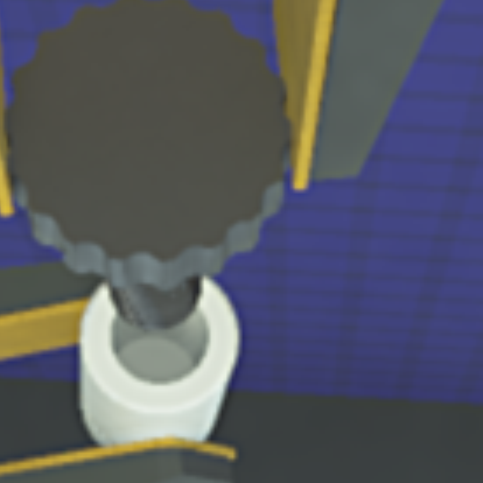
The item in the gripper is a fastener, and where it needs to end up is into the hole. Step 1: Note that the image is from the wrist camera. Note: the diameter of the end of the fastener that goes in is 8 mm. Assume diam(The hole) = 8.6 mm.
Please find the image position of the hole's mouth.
(159, 335)
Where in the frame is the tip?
(155, 287)
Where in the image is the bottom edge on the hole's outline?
(158, 385)
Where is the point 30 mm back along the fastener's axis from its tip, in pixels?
(149, 154)
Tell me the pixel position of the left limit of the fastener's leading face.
(109, 286)
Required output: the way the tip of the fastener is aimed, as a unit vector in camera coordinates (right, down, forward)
[-0.06, 0.31, 0.95]
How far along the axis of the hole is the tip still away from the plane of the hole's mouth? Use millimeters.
Hard to tell when looking along the axis: probably 3 to 22 mm. A side view would settle it.
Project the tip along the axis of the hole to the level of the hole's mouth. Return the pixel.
(152, 309)
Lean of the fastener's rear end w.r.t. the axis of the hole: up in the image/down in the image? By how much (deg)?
Up, 4.0 degrees
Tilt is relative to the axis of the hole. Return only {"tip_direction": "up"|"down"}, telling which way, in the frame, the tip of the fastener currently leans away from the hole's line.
{"tip_direction": "down"}
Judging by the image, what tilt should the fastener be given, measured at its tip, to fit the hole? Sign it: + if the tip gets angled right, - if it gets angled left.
-2.8°
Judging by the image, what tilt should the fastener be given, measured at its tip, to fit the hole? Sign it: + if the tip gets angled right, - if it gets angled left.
-2.8°
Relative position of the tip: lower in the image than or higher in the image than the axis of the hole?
Higher
